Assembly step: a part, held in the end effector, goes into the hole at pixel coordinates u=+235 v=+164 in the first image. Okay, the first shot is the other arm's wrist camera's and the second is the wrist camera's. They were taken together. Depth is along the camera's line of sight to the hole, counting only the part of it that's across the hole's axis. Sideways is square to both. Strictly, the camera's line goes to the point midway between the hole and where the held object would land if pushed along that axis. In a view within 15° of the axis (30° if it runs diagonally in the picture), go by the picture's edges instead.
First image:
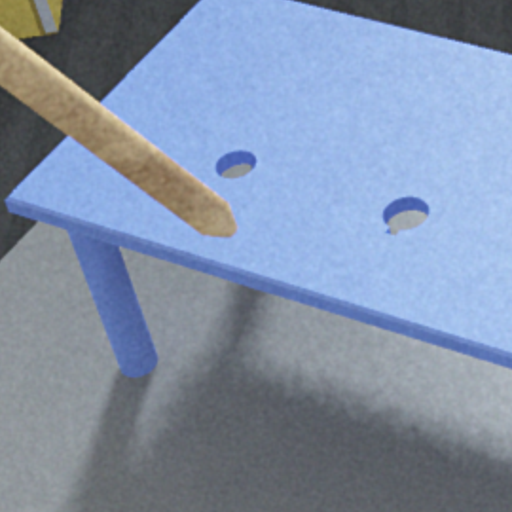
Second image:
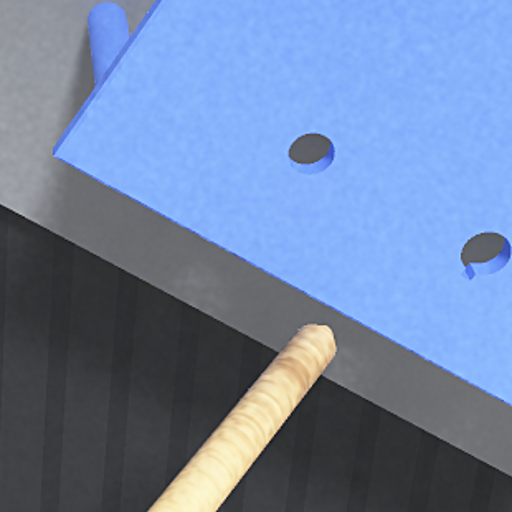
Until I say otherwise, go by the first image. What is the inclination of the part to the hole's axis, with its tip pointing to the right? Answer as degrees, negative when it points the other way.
31

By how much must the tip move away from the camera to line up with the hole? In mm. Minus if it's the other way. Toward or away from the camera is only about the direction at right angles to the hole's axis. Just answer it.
18
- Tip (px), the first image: (232, 231)
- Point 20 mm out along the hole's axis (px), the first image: (199, 34)
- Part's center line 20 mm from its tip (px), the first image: (92, 126)
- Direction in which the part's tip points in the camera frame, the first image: [0.57, 0.60, 0.56]
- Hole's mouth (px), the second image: (311, 154)
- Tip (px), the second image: (324, 332)
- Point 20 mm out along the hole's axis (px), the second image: (353, 255)
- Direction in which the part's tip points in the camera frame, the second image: [0.54, -0.29, 0.79]
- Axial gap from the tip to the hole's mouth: 6 mm
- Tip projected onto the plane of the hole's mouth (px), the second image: (313, 298)
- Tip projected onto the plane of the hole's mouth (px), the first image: (243, 271)
